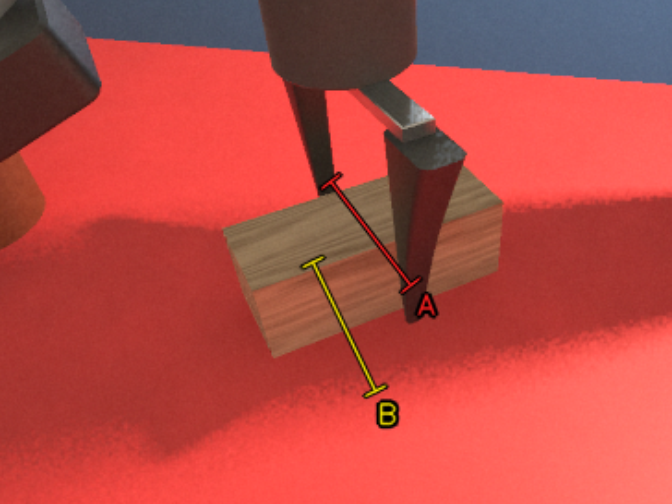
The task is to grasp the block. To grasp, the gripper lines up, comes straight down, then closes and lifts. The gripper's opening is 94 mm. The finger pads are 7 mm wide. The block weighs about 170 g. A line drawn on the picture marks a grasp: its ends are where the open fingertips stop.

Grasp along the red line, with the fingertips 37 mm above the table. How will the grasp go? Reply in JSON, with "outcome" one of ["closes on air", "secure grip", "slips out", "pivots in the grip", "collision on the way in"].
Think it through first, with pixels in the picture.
Open fingertips: (330, 181) and (410, 285)
Way in: clear.
The fingers overlap it by 8 mm from their tips.
Width at the pads: 49 mm
Once gripped, the pads press on it head-on.
Weight: about 170 g
Center of mass: (367, 251), 3 mm horizontally from the middle of where it's gripped
The pads can hold that.
Answer: {"outcome": "secure grip"}
